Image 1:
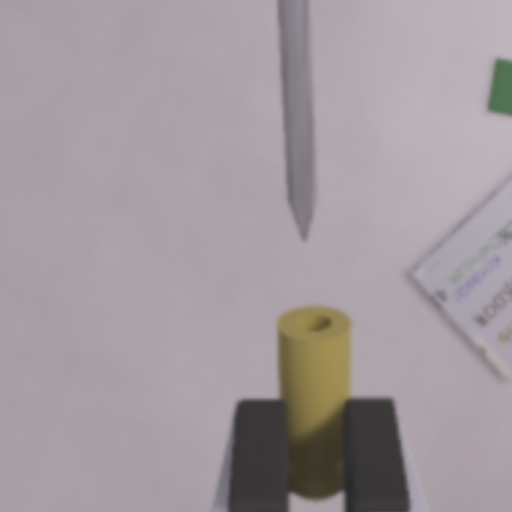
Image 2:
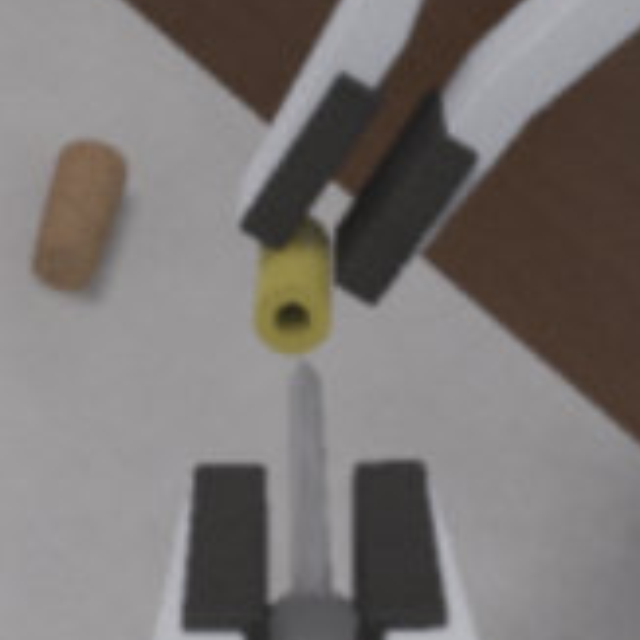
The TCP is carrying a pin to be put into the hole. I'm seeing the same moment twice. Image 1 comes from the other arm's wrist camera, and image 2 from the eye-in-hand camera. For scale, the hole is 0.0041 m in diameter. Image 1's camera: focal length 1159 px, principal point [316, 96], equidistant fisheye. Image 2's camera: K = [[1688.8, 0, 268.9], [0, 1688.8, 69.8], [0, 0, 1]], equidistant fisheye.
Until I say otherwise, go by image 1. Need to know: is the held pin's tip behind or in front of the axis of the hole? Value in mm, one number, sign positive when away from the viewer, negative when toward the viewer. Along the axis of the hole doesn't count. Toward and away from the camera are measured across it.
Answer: -1.0
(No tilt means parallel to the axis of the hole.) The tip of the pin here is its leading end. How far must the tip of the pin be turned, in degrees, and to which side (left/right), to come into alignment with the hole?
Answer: 2 degrees, left
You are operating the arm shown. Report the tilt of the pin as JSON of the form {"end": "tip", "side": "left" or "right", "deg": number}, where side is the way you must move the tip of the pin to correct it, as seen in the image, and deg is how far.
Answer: {"end": "tip", "side": "left", "deg": 2}
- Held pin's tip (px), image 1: [304, 240]
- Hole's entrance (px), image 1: [314, 322]
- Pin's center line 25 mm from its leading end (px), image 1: [294, 19]
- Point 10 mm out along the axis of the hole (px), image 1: [313, 243]
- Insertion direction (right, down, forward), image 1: [0.01, 0.96, 0.29]
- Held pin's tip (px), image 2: [303, 359]
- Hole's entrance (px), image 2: [292, 319]
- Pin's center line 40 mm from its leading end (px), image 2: [310, 577]
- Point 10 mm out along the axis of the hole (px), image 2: [290, 359]
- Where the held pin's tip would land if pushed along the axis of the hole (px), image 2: [304, 316]
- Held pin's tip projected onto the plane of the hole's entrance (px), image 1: [305, 327]
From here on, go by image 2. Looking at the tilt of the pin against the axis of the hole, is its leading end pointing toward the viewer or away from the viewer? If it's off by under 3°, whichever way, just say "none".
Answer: none
